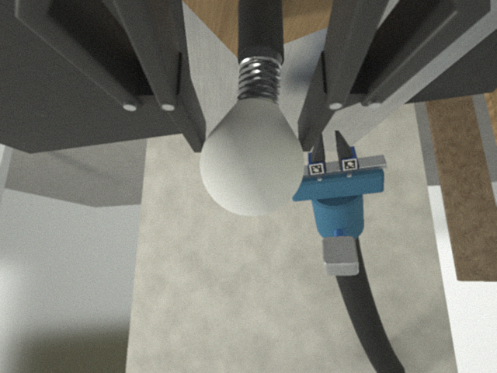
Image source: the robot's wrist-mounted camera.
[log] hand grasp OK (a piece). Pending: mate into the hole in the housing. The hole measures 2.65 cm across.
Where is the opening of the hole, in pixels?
(261,60)
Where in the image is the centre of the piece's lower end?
(260,65)
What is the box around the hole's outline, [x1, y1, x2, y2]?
[240, 46, 281, 73]
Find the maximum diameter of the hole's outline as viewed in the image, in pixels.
42 px
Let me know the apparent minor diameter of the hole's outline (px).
27 px
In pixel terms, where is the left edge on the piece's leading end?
(241,64)
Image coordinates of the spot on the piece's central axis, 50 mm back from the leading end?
(253,147)
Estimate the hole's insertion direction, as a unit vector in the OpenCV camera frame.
[0.00, -0.97, 0.26]
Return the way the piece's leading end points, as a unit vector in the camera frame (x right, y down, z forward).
[0.09, -0.99, 0.11]
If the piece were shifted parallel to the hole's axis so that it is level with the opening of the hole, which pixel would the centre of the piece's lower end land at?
(260,52)
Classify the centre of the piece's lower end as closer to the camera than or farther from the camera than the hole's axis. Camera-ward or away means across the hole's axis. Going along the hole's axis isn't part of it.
Closer
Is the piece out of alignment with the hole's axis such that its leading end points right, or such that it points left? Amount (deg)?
Right, 6 deg
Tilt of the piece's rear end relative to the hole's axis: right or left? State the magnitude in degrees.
Left, 6 deg
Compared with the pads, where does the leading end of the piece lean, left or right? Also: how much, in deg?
Right, 5 deg
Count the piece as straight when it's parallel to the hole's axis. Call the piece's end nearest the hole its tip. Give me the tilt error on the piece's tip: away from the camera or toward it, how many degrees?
Toward the camera, 8°
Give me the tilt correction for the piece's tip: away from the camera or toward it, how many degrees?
Away from the camera, 8°
